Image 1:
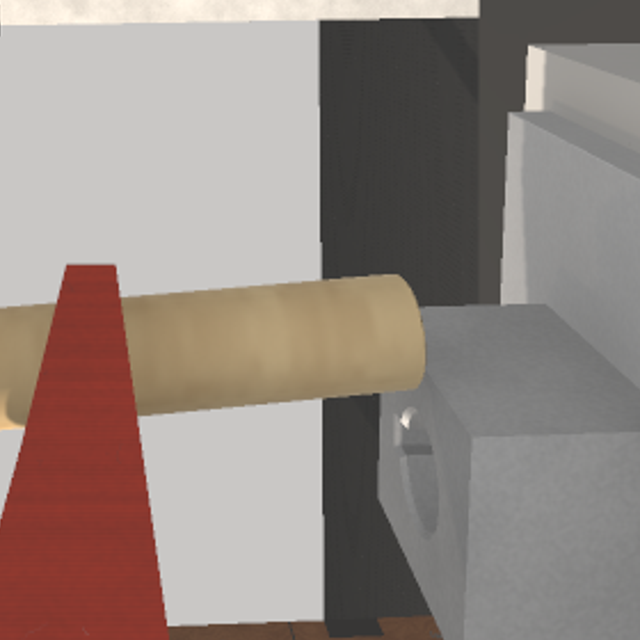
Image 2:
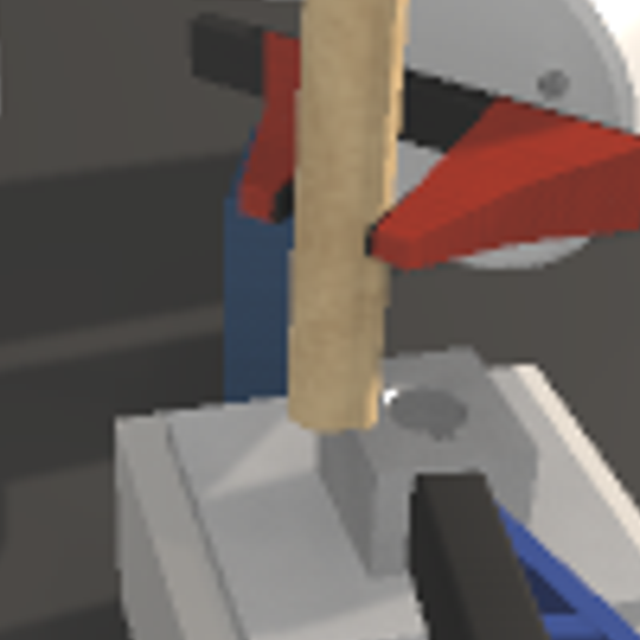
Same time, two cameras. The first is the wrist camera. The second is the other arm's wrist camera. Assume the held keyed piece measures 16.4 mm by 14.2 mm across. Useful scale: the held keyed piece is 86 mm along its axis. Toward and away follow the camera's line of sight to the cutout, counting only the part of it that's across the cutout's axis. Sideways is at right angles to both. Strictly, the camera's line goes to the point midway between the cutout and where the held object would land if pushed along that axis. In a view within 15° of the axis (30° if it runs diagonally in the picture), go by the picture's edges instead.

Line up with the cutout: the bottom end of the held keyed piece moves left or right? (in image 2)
right
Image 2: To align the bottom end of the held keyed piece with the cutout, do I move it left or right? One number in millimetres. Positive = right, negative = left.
18
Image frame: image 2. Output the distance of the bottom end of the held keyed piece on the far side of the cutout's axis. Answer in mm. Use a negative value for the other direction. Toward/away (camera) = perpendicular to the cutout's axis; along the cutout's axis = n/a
-7
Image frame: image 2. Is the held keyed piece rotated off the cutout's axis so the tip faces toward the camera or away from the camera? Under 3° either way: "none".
toward
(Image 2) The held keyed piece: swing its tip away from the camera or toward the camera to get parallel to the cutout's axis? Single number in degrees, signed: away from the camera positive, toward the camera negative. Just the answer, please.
5
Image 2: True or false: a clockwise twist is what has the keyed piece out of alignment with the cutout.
False
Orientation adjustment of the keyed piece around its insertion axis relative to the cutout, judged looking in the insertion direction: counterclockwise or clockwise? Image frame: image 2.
clockwise
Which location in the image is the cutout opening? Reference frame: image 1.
(417, 471)
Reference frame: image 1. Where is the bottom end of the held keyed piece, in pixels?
(404, 330)
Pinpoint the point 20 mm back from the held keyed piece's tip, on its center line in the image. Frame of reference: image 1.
(250, 344)
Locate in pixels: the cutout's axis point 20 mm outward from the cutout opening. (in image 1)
(264, 476)
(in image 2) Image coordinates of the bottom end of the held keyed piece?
(325, 413)
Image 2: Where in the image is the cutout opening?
(426, 407)
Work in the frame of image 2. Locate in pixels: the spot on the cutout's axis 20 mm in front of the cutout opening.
(435, 313)
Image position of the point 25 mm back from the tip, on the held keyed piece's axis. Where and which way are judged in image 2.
(332, 286)
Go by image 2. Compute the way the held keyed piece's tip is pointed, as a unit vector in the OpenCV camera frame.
[-0.01, 0.85, 0.52]
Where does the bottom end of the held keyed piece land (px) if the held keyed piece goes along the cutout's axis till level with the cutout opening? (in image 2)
(325, 422)
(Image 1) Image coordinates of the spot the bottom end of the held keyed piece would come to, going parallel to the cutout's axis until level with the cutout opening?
(421, 330)
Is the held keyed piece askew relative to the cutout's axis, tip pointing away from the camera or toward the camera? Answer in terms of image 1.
away
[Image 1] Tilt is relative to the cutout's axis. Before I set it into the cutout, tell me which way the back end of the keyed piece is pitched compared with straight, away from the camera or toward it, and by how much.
Toward the camera by 3°
